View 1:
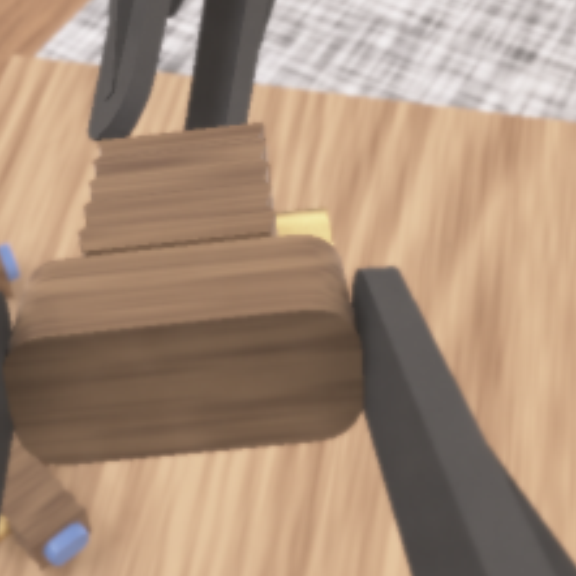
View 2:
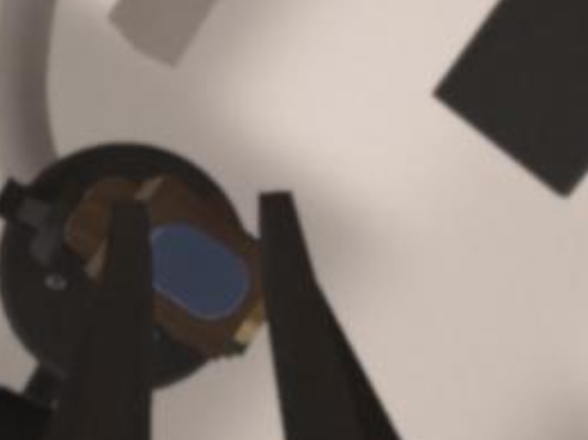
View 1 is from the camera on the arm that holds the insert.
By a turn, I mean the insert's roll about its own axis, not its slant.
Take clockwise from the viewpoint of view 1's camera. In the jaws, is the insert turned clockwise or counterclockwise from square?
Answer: counterclockwise

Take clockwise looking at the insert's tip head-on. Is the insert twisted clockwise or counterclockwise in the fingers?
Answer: clockwise
